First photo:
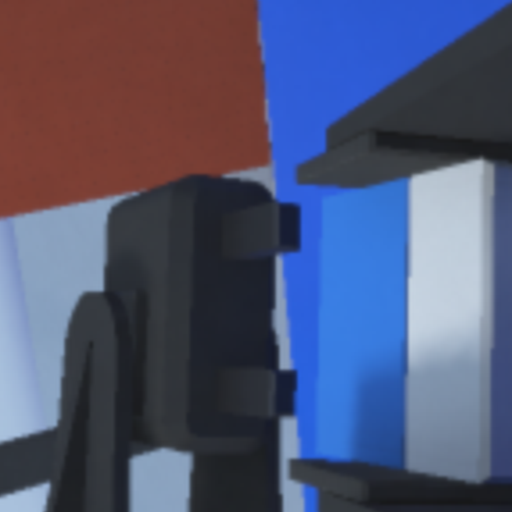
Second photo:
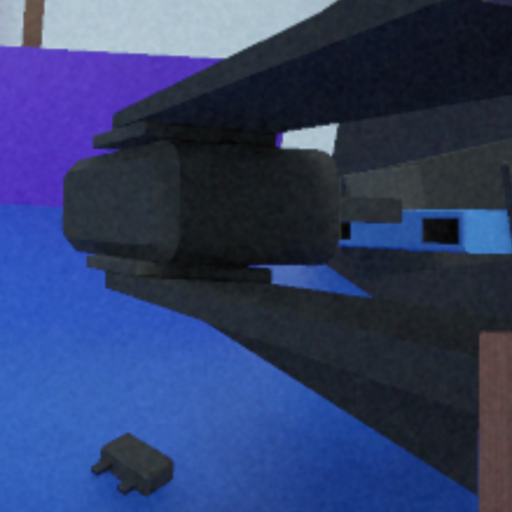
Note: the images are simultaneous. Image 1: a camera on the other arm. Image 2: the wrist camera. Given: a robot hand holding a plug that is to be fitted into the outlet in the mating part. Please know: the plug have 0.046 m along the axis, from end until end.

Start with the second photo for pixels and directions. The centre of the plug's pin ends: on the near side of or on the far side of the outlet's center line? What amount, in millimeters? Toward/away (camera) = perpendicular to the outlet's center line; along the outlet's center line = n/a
Far side, 2 mm

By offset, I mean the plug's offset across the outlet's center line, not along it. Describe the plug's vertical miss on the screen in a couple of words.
Too far up

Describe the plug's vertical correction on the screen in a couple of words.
Move it down
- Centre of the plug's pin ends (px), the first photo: (287, 309)
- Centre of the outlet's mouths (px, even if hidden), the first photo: (341, 325)
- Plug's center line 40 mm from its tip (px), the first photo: (160, 318)
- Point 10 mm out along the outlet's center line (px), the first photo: (297, 327)
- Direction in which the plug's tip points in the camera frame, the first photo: [0.37, -0.06, -0.93]
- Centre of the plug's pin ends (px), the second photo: (337, 211)
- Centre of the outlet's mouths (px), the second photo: (384, 229)
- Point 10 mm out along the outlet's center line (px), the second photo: (336, 227)
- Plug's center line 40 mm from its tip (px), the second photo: (135, 204)
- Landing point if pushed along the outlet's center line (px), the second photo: (374, 213)
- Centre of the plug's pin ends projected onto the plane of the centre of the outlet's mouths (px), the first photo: (321, 307)

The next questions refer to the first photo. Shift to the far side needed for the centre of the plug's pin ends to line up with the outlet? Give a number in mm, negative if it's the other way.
3

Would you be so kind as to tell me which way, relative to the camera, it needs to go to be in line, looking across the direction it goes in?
Away from the camera
